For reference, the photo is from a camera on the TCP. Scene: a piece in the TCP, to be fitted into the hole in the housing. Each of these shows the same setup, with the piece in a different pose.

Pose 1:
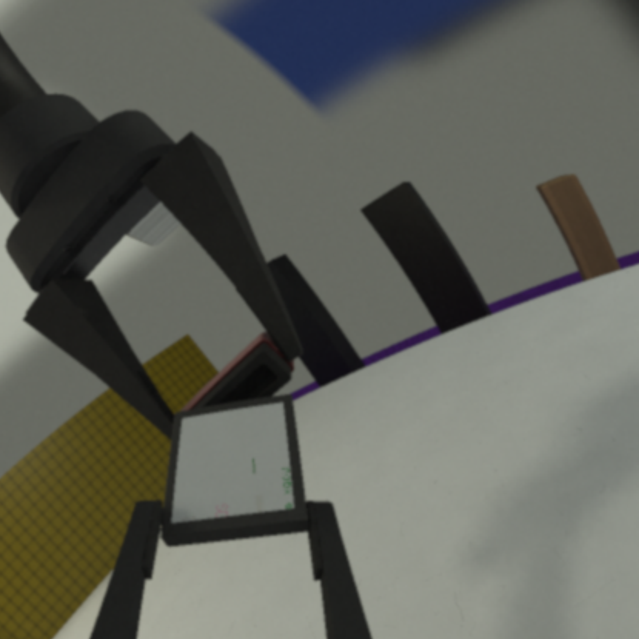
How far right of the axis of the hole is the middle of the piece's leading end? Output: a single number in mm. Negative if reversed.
2.4
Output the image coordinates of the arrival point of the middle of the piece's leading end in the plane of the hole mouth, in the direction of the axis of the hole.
(234, 405)

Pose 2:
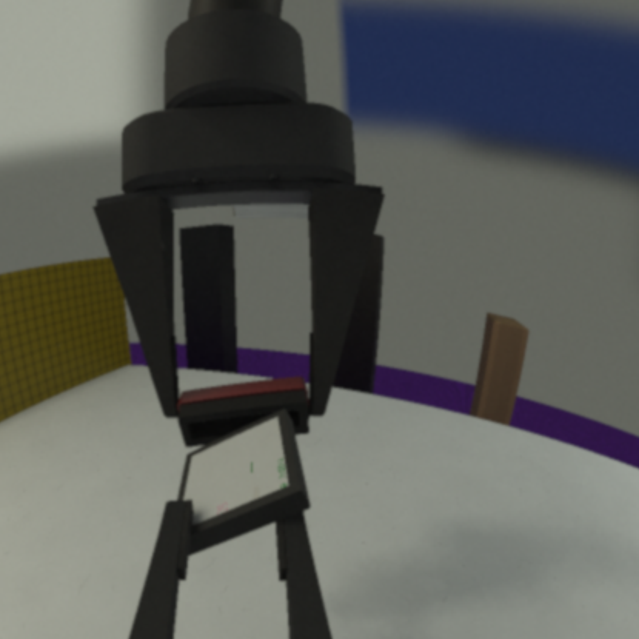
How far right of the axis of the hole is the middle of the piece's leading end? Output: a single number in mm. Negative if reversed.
-2.7
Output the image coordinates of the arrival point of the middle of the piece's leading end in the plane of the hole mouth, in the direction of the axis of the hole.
(238, 428)

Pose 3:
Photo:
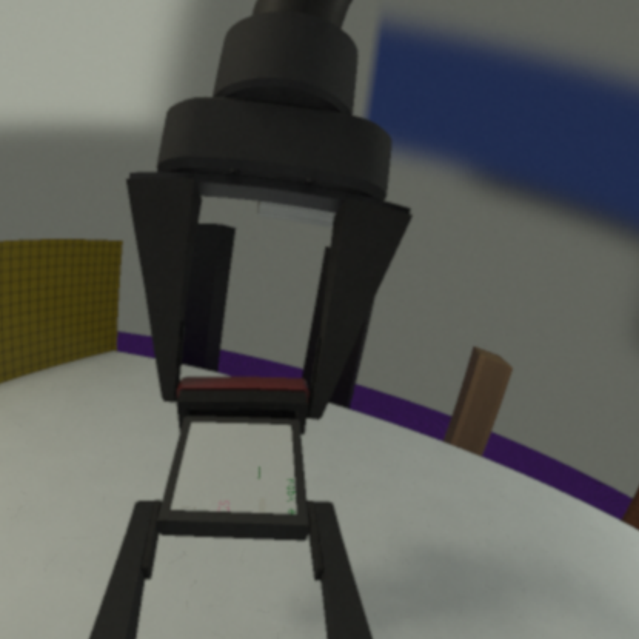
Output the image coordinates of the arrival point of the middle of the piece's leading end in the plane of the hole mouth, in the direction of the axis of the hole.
(242, 413)

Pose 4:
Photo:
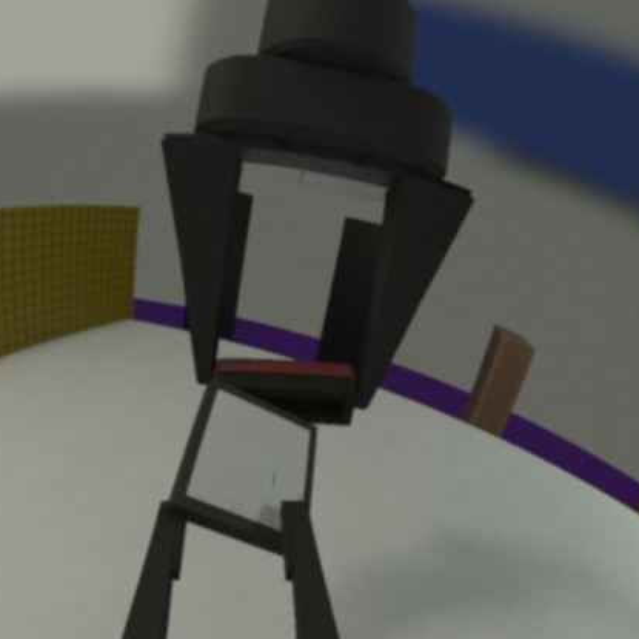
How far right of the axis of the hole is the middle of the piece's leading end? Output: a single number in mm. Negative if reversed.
-9.7
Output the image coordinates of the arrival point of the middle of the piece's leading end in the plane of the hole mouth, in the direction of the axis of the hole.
(262, 404)

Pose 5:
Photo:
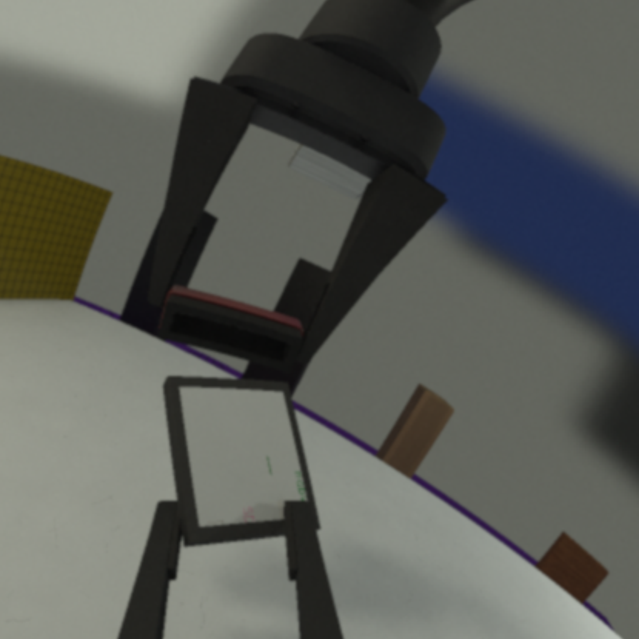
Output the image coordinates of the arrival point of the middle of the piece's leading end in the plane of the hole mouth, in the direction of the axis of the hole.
(229, 359)

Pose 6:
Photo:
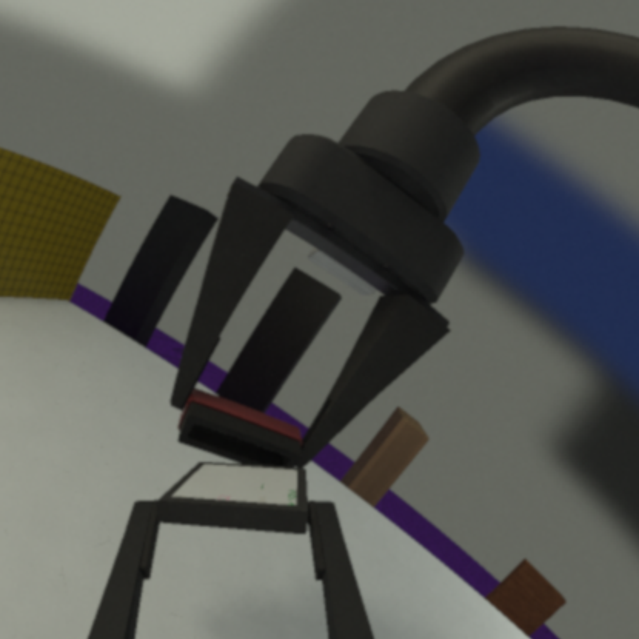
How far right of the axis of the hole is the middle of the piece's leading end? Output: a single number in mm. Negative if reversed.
5.2
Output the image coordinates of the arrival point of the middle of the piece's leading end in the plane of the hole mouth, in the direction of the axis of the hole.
(250, 452)

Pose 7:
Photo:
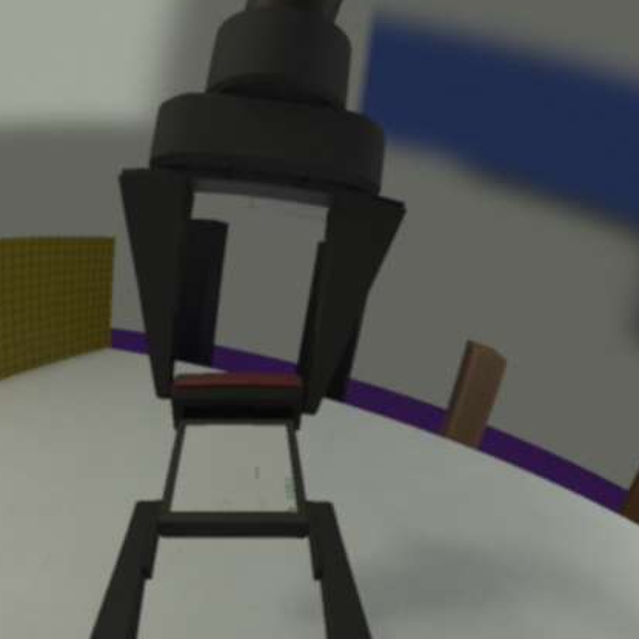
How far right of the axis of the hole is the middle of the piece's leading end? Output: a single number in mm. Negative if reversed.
0.0
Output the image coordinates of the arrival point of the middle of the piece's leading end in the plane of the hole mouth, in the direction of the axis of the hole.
(236, 414)

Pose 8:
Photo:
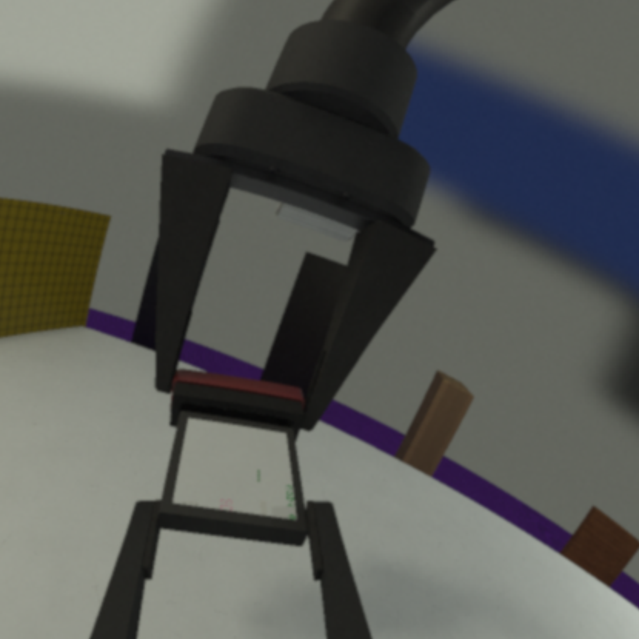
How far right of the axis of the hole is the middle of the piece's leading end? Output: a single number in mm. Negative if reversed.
0.0
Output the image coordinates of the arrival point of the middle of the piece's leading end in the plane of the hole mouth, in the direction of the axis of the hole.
(236, 419)
